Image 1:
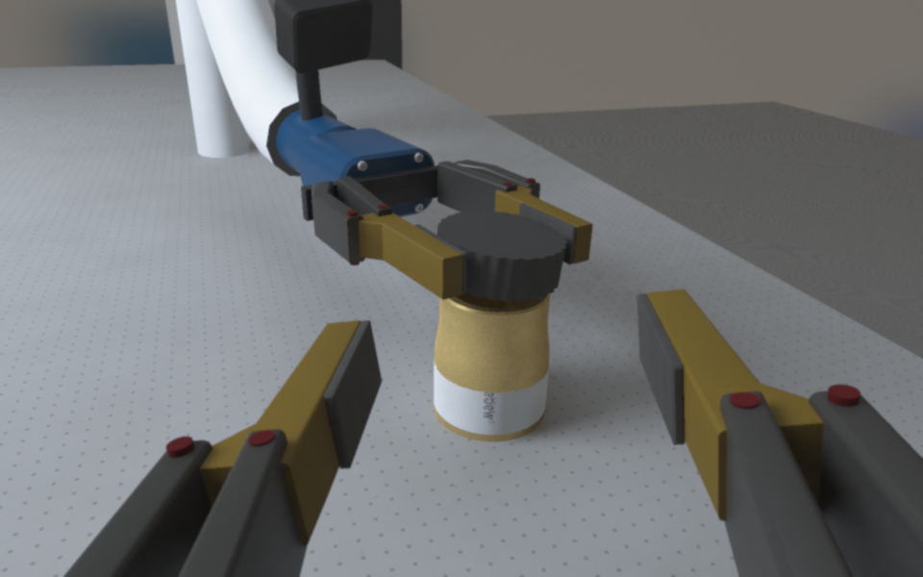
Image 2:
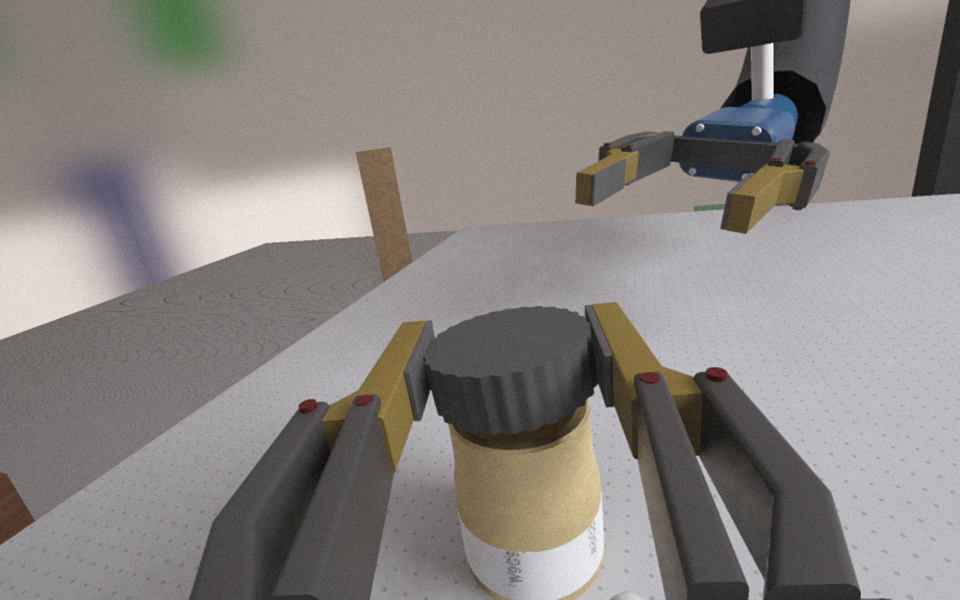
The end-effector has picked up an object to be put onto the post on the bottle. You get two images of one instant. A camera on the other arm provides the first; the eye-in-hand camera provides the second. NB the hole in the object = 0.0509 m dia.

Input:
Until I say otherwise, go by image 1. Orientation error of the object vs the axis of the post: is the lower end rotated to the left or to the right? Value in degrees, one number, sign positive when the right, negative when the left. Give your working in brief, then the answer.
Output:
Lower end at (496, 272)
10 mm back along its center line: (499, 251)
If it were straight, that would be at (497, 251)
The difference has a component of 2.0 px to the right
At about 2.29 px/mm, that's 2.0 / 2.29 = 0.9 mm
Its rear end leans asin(0.9 / 10) = 5° that way, so its lower end points to the left
Answer: -5
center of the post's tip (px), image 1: (495, 287)
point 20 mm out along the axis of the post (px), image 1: (497, 246)
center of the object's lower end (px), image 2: (514, 386)
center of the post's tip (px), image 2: (517, 405)
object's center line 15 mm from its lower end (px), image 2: (506, 346)
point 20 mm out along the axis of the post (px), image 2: (510, 354)
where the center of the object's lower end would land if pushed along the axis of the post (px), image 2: (517, 404)
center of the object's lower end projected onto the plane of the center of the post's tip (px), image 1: (495, 287)
